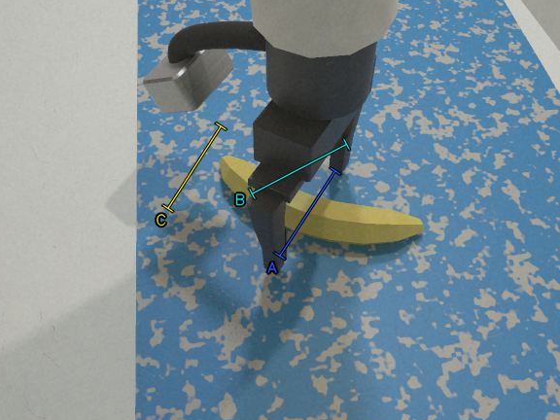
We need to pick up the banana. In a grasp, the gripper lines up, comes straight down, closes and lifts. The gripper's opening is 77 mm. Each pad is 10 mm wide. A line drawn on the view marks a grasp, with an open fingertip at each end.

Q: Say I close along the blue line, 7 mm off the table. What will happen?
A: It's held firmly, and lifts cleanly.
